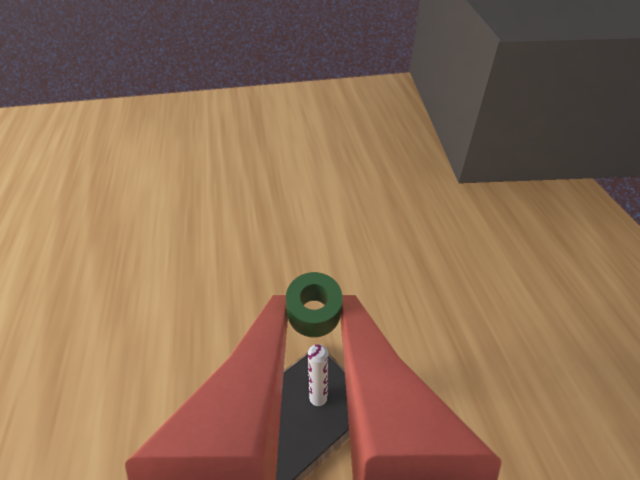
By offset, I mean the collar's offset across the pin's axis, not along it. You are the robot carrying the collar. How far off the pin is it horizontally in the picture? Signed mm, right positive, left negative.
-1.0 mm

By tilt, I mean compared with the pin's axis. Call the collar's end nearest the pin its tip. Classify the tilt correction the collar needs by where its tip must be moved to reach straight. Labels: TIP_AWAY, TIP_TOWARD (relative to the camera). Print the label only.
TIP_TOWARD

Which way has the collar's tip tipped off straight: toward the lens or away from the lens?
Away from the lens, by 9°.
